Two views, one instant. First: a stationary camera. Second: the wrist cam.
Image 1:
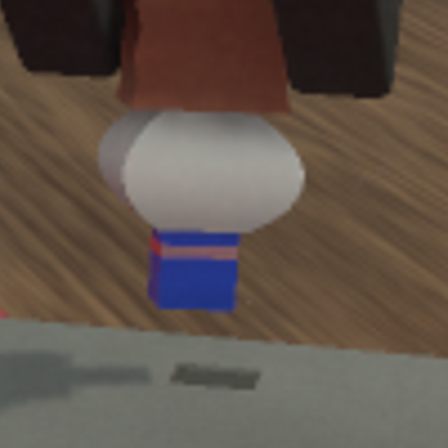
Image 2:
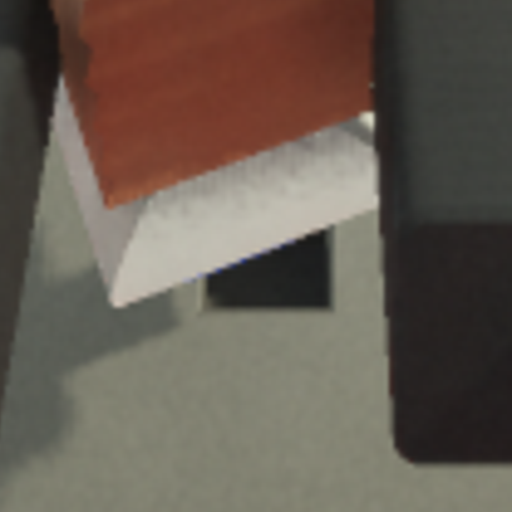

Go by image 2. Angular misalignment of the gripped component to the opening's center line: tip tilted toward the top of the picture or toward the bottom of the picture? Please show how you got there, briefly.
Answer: Tip at [225, 224]
30 mm back along its center line: [213, 22]
If it were straight, that would be at [209, 87]
The difference has a component of 66.7 px toward the top of the picture
At about 17.16 px/mm, that's 66.7 / 17.16 = 3.9 mm
Its back end leans asin(3.9 / 30) = 7° that way, so its tip points toward the bottom of the picture
So: down
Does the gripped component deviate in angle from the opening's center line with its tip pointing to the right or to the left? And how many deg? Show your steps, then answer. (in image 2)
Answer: Tip at [225, 224]
30 mm back along its center line: [213, 22]
If it were straight, that would be at [209, 87]
The difference has a component of 3.1 px to the right
At about 17.39 px/mm, that's 3.1 / 17.39 = 0.2 mm
Its back end leans asin(0.2 / 30) = 0° that way
So: 0°
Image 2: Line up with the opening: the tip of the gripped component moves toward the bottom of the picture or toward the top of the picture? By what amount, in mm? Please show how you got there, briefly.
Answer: Tip at [225, 224], opening at [265, 260]
Gap along the axis ≈ 7.6 mm
Pushed straight in, it lands at [228, 252]
Its miss has a component of 7.8 px toward the top of the picture
Scale that way ≈ 14.64 px/mm
Offset = 7.8 / 14.64 = 0.5 mm
So: 0.5 mm down
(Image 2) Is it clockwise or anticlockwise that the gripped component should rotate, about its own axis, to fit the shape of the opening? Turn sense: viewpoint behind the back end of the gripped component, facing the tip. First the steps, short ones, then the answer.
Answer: Across its tip, its midline runs from [170, 245] to [279, 204]
Matched to the opening, that would run from [167, 224] to [283, 224]
So it's rolled about 21° anticlockwise
So: clockwise
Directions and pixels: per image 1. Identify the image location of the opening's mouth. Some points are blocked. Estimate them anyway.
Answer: [212, 376]
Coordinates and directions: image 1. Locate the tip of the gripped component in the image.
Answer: [191, 305]
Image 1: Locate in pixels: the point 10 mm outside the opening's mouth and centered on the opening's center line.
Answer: [215, 287]
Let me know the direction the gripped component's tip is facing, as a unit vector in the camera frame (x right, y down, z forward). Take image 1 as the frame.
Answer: [-0.05, 1.00, 0.06]
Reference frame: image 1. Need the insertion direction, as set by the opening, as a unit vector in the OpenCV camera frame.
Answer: [-0.01, 0.98, 0.19]
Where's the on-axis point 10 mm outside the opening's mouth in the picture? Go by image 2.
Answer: [263, 223]
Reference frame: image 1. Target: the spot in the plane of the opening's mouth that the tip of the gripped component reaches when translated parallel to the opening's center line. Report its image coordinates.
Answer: [189, 372]
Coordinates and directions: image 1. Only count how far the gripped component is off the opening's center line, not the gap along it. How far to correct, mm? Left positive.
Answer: -2.5 mm
